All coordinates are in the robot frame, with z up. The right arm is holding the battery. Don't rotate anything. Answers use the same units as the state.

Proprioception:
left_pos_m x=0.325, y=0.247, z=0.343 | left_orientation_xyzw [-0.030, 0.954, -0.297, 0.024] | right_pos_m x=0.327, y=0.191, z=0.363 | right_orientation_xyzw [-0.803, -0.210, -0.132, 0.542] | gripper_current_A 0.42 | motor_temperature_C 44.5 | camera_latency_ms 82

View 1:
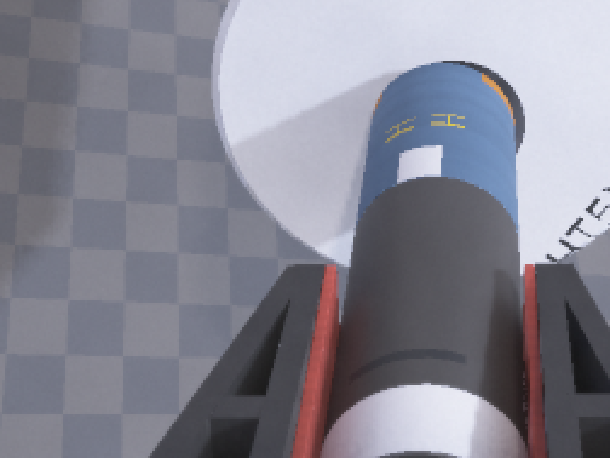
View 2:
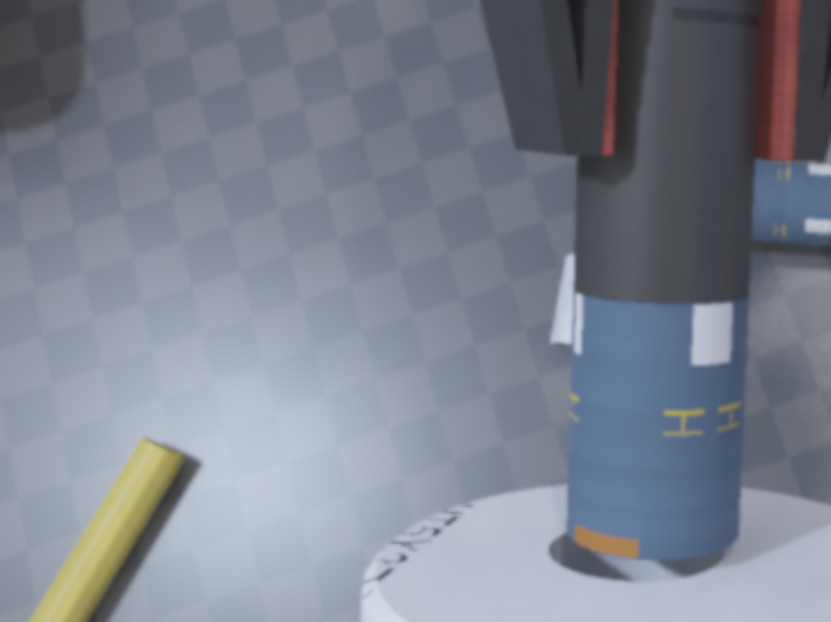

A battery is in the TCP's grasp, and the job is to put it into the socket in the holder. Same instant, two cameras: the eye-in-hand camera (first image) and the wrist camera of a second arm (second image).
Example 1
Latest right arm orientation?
[-0.803, -0.210, -0.132, 0.542]
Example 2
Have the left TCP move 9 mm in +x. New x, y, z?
x=0.334, y=0.247, z=0.343
